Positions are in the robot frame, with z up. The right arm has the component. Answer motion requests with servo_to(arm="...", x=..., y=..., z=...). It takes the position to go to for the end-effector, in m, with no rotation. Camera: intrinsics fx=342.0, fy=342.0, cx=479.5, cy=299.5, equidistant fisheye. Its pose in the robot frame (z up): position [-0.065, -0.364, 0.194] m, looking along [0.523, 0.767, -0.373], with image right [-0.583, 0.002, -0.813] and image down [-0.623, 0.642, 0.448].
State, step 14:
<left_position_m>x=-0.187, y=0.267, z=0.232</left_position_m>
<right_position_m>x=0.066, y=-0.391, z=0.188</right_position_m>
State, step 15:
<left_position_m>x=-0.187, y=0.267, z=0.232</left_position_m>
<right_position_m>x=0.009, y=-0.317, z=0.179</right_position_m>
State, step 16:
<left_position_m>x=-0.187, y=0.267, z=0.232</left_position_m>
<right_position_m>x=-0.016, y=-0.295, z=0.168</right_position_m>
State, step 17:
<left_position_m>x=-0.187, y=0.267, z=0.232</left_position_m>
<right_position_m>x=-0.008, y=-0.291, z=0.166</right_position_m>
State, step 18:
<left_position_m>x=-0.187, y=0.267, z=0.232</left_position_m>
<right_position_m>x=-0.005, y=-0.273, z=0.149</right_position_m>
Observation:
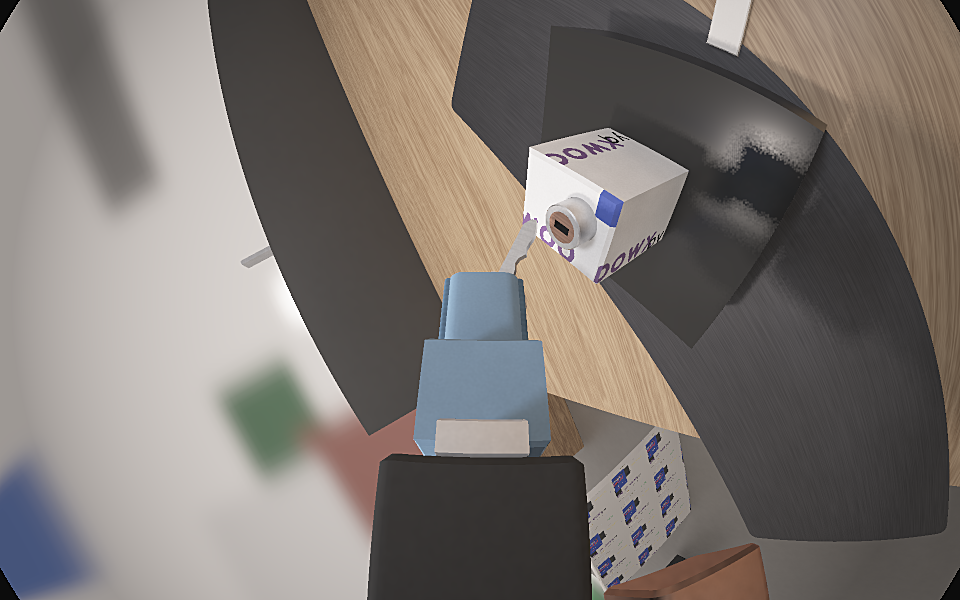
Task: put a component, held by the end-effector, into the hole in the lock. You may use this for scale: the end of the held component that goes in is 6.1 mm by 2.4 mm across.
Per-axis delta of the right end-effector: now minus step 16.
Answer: x=0.011, y=0.022, z=-0.019
